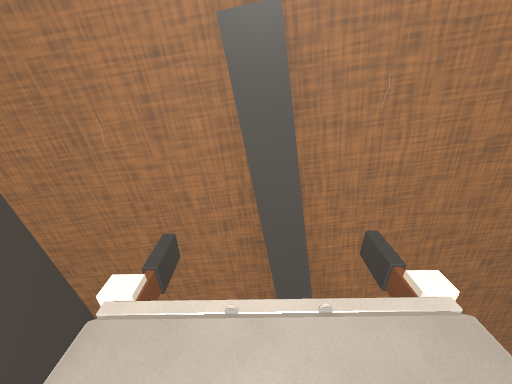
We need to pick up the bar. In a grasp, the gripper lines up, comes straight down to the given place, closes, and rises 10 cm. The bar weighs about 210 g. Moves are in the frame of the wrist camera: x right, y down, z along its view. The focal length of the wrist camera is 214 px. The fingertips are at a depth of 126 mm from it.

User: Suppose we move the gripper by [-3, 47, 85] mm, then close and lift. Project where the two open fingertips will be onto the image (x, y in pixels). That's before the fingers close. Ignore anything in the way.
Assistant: [207, 272] and [316, 270]

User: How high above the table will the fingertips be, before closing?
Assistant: 10 mm

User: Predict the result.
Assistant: It's held firmly, and lifts cleanly.

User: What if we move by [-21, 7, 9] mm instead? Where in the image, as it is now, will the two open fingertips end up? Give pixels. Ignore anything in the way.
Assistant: [149, 252] and [320, 249]

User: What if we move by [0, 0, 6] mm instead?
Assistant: [181, 243] and [357, 240]

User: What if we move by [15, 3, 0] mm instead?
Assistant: [203, 251] and [387, 248]

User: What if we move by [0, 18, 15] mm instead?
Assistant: [186, 266] and [350, 264]

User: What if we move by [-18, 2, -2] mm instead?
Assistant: [147, 249] and [332, 246]

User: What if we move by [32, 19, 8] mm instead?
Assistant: [234, 272] and [407, 270]

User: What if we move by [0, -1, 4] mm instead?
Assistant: [181, 241] and [358, 239]

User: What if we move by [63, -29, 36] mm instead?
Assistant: [278, 195] and [421, 193]
